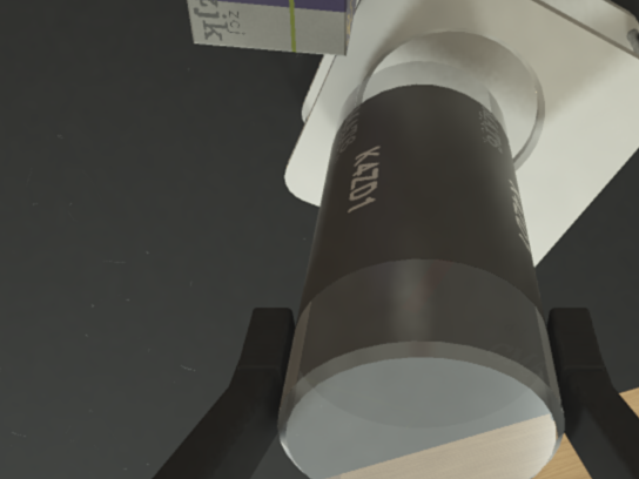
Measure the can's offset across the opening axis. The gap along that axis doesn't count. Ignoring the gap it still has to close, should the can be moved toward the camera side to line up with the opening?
Yes

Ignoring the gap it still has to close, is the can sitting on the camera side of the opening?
No

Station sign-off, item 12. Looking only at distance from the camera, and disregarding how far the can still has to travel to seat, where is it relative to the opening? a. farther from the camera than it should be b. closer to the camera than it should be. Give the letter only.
a

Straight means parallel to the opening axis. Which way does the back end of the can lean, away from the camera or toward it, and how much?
Toward the camera, 2 degrees.

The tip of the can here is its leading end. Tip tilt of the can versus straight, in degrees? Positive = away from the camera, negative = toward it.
+2°

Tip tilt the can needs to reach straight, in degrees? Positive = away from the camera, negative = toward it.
-2°

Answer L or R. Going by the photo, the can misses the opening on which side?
L

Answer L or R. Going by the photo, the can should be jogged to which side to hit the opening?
R

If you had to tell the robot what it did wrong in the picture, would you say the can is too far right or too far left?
I'd say it's too far left.
